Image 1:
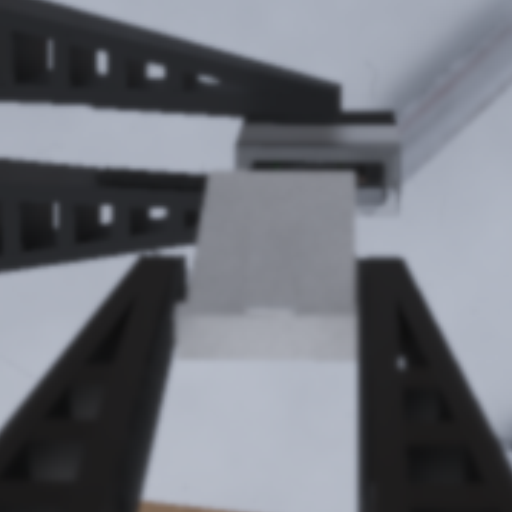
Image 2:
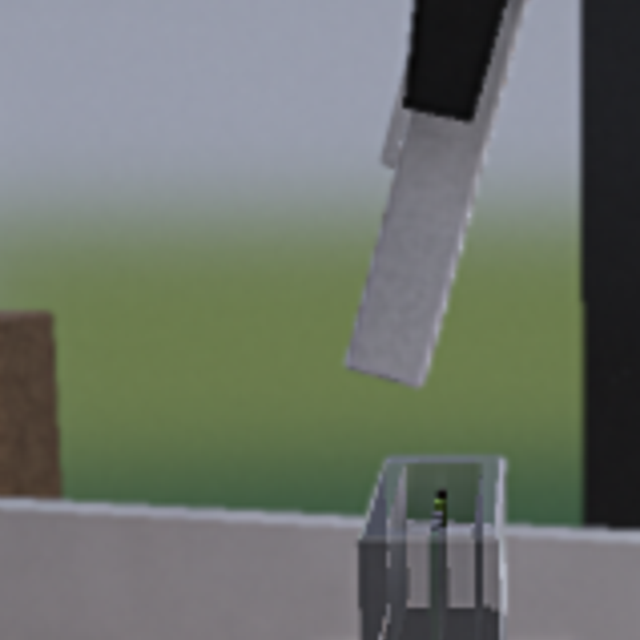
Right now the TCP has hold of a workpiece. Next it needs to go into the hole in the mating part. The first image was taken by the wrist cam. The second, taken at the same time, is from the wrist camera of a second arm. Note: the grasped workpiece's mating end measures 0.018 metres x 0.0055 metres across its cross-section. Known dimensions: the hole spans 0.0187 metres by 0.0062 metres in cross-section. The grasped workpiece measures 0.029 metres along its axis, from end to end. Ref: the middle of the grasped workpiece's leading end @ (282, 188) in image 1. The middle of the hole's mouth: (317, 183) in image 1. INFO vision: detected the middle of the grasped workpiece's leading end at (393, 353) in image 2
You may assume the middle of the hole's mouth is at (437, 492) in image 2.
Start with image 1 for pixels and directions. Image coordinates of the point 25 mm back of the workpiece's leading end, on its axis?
(272, 314)
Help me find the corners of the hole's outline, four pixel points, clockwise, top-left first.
(247, 160), (387, 161), (386, 205), (248, 204)
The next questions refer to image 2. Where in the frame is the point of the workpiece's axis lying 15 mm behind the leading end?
(446, 152)
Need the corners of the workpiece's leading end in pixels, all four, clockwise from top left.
(367, 321), (436, 340), (422, 390), (342, 368)
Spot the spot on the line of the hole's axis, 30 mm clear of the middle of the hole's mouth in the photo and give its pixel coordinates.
(428, 91)
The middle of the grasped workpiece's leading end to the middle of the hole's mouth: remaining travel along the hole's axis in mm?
11.6 mm
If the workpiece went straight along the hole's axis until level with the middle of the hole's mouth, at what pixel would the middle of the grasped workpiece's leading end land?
(397, 508)
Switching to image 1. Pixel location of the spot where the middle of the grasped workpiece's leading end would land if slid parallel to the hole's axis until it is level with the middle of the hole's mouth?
(286, 163)
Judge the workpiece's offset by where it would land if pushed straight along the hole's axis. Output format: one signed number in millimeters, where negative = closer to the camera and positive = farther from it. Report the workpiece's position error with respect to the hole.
-2.3
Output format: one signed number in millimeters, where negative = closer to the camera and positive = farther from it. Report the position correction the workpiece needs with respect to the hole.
2.3
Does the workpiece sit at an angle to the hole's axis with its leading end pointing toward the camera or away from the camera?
toward
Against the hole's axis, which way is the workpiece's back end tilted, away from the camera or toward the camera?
away
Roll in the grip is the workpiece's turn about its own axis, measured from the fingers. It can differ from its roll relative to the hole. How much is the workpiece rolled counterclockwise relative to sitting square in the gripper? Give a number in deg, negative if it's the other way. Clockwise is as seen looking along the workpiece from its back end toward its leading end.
0
